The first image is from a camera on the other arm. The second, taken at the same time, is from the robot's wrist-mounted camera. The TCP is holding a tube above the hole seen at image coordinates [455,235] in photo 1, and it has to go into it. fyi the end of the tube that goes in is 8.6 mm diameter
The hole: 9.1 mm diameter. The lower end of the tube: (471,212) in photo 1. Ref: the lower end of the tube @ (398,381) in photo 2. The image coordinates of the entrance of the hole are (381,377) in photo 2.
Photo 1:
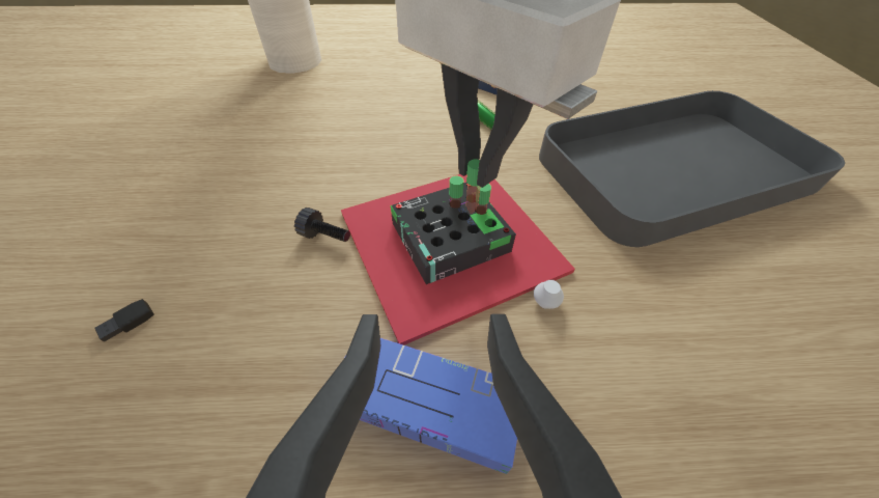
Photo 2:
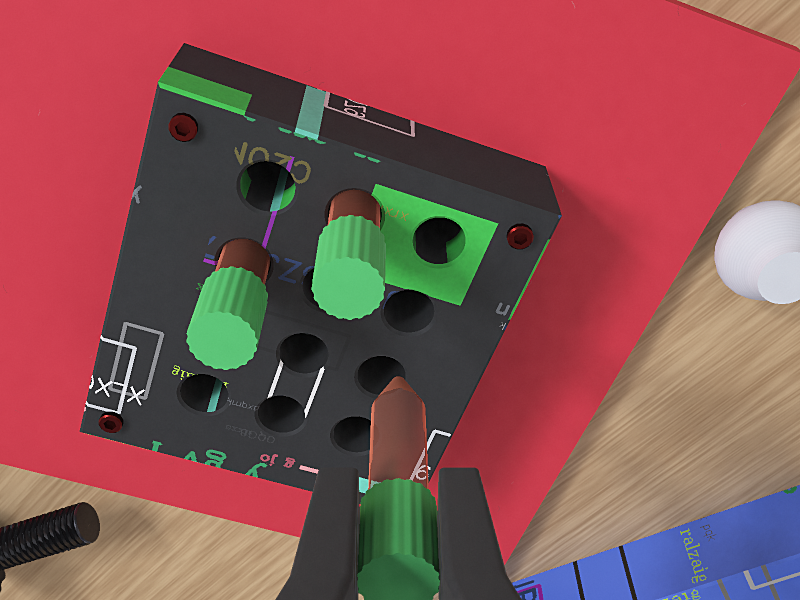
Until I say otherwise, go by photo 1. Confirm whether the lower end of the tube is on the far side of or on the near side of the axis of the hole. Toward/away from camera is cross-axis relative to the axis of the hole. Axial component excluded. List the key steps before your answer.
Photo 1: tip at (471,212), hole at (455,235)
Photo 2: tip at (398,381), hole at (381,377)
Let g be the gap along the axis, d the offset away from photo 1's camera, and s the offset to the right in photo 1
s ≈ 9.8 mm
In photo 1 it looks 16.6 mm out along the axis: 0.68 g + 0.74 d - 0.02 s = 16.6
In photo 2 it looks 0.6 mm out along the axis: 0.59 g - 0.61 d - 0.52 s = 0.6
Solving: g = 17.0 mm, d = 7.1 mm
=> far side
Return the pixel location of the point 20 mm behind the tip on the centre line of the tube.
(473,191)
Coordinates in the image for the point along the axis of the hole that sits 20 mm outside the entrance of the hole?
(457,215)
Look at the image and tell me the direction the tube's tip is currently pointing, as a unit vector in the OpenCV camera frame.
[-0.01, 0.65, 0.76]
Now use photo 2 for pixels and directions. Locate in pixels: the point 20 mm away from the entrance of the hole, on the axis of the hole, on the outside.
(379,447)
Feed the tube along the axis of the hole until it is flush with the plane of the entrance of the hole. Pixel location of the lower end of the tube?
(398,325)
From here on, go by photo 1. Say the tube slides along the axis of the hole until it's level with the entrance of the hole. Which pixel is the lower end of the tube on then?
(469,229)
